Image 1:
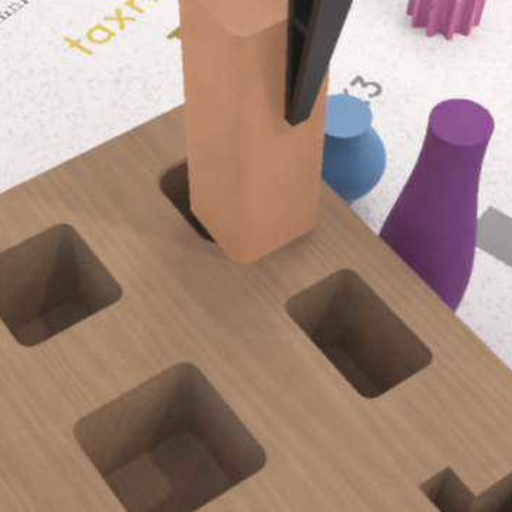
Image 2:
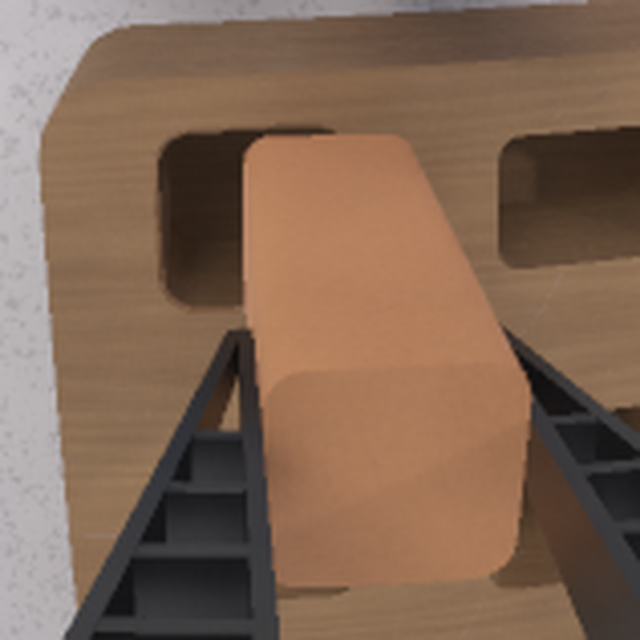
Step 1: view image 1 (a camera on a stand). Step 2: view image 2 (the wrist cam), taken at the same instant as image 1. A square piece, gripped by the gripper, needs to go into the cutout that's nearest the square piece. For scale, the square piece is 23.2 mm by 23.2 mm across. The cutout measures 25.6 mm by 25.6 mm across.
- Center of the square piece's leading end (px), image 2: (328,215)
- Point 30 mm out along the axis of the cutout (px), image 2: (261,300)
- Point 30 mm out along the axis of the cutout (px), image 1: (229,95)
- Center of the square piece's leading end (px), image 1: (253,212)
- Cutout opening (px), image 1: (225,188)
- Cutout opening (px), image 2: (254,221)
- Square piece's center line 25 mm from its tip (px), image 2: (347,289)
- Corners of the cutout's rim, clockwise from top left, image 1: (151,177), (238,133), (301,199), (212,247)
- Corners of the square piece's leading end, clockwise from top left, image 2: (244,136), (415,133), (409,290), (243,294)
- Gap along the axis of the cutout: 1 mm
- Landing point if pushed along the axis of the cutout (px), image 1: (252,214)
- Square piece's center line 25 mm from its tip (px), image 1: (253,139)
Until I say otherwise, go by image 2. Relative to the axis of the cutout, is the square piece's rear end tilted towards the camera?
No
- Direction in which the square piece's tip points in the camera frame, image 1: [0.05, 0.52, 0.85]
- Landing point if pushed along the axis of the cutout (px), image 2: (328,214)
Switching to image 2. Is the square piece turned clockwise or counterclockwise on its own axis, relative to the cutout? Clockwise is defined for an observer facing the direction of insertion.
Clockwise
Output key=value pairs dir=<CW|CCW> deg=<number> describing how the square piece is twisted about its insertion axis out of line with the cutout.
dir=CW deg=2
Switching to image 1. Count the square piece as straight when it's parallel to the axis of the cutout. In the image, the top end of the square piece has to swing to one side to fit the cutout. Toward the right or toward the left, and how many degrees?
Toward the right, 2°
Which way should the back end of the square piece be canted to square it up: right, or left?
It should be canted right.
